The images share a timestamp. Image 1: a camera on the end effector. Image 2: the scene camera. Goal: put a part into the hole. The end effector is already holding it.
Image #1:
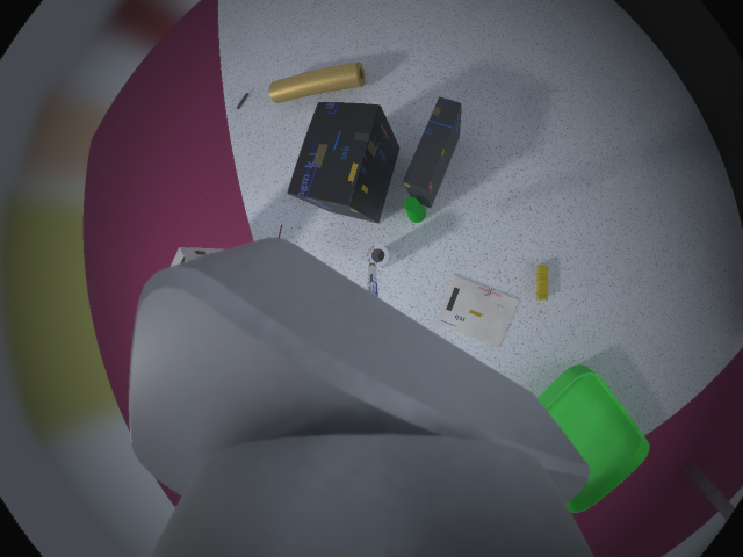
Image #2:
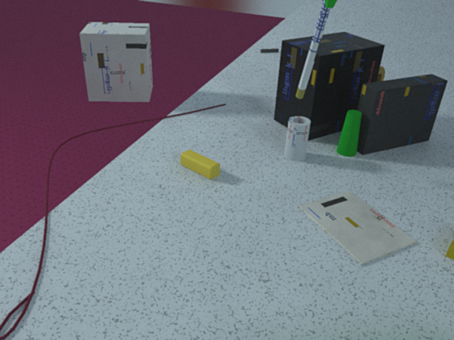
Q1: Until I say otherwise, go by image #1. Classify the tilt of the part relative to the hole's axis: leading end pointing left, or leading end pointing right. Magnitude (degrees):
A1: left, 15.4°
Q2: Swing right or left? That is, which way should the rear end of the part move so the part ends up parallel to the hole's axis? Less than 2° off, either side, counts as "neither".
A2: left
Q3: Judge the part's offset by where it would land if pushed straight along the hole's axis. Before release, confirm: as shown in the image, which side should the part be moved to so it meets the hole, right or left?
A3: Left
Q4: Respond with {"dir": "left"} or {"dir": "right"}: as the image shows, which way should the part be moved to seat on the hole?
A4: {"dir": "left"}
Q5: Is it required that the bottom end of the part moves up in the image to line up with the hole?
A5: yes
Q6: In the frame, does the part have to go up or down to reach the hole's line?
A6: It has to go up in the frame.
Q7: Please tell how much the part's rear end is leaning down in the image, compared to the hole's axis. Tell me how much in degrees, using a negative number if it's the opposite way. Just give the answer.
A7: 11.1
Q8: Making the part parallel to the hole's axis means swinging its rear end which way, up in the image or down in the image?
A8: up
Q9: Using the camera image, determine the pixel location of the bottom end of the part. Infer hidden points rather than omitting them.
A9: (372, 266)
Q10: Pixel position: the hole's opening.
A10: (377, 255)
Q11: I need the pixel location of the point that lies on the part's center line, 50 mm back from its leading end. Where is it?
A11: (372, 280)
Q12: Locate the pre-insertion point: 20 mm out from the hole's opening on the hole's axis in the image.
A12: (372, 254)
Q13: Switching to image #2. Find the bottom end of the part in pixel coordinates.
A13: (299, 97)
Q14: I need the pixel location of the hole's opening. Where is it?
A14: (299, 120)
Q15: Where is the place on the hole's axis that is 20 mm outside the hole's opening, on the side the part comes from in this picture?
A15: (302, 101)
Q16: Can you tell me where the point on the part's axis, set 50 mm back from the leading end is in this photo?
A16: (312, 52)
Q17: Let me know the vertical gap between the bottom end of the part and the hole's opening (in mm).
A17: 28.6 mm
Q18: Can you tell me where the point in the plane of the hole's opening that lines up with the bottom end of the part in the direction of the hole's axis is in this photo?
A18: (295, 124)
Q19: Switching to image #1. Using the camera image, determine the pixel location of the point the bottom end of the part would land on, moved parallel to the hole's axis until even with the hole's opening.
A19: (380, 266)
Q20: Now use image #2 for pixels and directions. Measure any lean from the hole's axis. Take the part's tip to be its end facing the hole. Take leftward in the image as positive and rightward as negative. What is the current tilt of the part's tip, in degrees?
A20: 7.3°
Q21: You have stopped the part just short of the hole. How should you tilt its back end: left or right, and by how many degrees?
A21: Left, 7.3°
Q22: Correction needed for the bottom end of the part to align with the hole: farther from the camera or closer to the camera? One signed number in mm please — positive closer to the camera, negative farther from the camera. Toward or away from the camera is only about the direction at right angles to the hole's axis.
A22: -10.1
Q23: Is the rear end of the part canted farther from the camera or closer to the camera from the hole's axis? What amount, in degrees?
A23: closer, 17.7°
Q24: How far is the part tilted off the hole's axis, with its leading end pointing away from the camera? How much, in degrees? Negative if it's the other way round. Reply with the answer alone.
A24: 17.7
